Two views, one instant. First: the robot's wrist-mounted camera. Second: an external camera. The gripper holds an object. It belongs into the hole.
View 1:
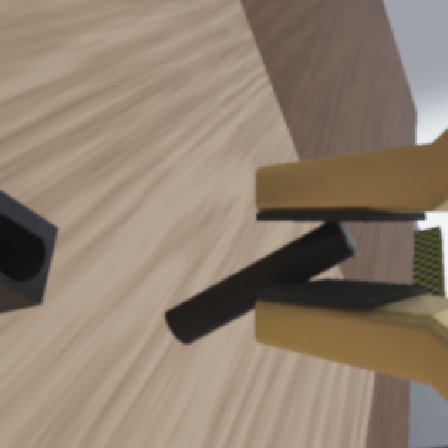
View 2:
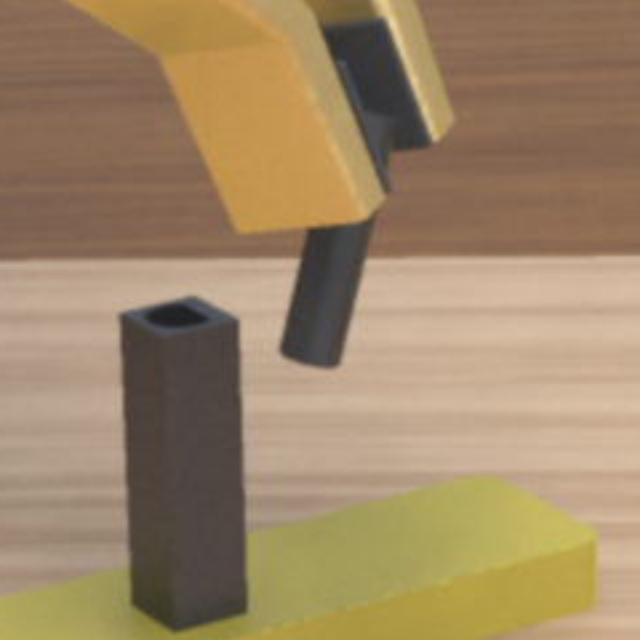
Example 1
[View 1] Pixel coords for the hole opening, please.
x=18, y=246

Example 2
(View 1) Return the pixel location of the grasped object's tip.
x=176, y=323

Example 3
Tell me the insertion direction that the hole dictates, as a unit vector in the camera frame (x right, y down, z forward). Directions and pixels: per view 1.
[-0.90, 0.23, 0.36]

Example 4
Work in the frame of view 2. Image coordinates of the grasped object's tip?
x=308, y=361

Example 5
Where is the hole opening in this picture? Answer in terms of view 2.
x=179, y=315

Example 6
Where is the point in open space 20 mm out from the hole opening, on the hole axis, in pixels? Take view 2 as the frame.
x=174, y=180

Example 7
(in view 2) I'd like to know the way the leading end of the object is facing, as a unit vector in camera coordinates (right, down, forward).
[-0.22, 0.94, 0.27]

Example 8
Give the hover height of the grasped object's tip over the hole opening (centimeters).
0.4 cm

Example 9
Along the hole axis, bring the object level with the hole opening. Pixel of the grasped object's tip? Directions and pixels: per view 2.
x=309, y=385

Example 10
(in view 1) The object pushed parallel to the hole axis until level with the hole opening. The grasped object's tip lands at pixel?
x=160, y=326

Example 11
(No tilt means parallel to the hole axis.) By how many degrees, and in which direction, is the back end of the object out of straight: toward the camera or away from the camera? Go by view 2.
10°, away from the camera

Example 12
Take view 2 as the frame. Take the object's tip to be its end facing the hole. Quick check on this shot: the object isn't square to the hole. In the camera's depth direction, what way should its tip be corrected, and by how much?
Away from the camera, 10°

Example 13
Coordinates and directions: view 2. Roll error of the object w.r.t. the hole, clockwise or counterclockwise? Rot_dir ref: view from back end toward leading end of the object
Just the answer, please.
counterclockwise

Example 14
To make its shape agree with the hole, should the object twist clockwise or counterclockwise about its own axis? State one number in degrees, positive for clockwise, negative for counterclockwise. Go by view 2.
28

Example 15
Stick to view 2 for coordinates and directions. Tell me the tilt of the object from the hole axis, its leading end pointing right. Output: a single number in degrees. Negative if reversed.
-15

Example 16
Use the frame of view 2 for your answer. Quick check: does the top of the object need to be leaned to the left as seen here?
Yes.

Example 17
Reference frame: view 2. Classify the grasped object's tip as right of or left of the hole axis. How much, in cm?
right, 1.8 cm

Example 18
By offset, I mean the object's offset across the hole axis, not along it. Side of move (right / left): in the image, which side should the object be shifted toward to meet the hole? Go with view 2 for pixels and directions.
Left

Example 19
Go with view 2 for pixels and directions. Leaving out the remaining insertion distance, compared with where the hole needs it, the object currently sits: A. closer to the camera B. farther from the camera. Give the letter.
A

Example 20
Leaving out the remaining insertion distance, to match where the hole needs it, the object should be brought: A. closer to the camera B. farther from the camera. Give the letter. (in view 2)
B
